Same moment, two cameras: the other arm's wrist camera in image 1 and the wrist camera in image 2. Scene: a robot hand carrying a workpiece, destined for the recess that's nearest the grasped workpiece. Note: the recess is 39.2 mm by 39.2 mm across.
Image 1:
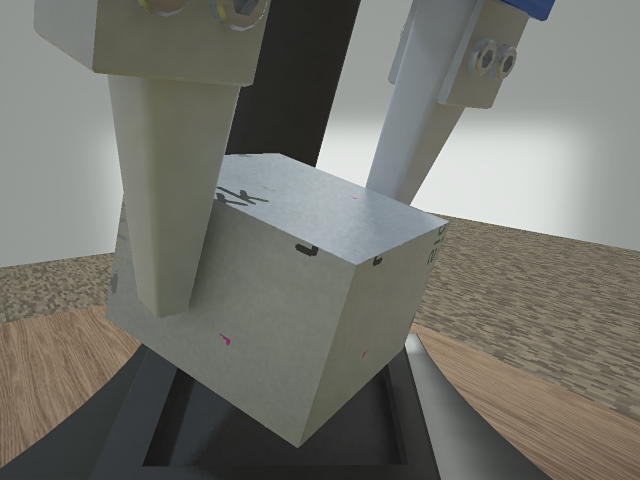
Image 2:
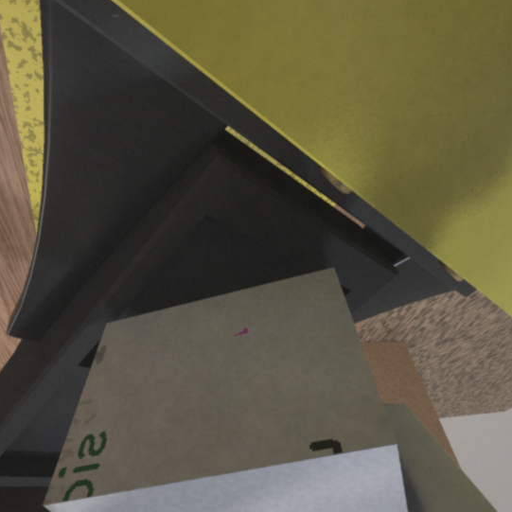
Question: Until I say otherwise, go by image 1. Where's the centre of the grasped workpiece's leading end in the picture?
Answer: [267, 335]

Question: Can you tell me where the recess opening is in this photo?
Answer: [282, 377]

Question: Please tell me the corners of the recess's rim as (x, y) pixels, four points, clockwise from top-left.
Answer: [195, 317], [377, 316], [408, 464], [141, 466]

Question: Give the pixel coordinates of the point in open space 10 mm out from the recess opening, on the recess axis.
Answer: [281, 331]

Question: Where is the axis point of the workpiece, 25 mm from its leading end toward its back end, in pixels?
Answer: [304, 198]

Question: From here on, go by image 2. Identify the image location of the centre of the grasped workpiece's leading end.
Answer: [248, 369]

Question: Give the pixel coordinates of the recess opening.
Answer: [222, 325]

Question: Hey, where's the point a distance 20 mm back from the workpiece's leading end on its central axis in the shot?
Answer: [255, 492]

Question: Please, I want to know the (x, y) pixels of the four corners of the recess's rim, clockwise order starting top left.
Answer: [206, 214], [351, 290], [233, 395], [77, 365]

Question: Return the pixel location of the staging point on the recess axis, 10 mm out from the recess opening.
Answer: [236, 370]

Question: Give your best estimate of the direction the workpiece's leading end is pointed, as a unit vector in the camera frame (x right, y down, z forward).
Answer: [-0.02, -0.55, 0.84]

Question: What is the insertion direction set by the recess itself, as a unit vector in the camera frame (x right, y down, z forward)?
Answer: [-0.27, -0.61, 0.75]

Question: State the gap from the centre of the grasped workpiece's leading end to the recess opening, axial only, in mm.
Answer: 10 mm

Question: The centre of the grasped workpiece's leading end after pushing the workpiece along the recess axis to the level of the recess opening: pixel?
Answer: [234, 325]

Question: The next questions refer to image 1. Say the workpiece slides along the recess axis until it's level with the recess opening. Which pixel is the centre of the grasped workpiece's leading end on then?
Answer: [269, 380]

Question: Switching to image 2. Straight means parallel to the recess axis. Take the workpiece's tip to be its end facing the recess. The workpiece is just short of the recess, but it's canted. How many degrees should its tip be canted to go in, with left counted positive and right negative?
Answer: +13°

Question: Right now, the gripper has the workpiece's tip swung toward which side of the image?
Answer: Right

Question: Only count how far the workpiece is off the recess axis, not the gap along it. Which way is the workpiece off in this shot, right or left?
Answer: It's off to the right.

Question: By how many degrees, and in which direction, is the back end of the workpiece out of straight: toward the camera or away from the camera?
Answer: 9°, toward the camera

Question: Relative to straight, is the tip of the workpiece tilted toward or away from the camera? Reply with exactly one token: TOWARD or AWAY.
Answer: AWAY

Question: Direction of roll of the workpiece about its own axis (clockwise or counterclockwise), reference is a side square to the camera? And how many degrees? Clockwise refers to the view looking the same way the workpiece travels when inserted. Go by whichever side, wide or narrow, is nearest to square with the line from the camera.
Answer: counterclockwise, 15 deg

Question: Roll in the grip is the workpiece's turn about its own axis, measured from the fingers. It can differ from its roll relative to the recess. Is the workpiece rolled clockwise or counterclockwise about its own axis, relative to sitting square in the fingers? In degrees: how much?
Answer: counterclockwise, 12 deg

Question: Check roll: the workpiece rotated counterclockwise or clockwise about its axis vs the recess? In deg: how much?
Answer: clockwise, 32 deg

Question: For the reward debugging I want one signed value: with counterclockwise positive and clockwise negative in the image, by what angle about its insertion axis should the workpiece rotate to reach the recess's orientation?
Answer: 32°

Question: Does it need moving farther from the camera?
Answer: No.

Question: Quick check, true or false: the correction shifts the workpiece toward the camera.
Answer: True
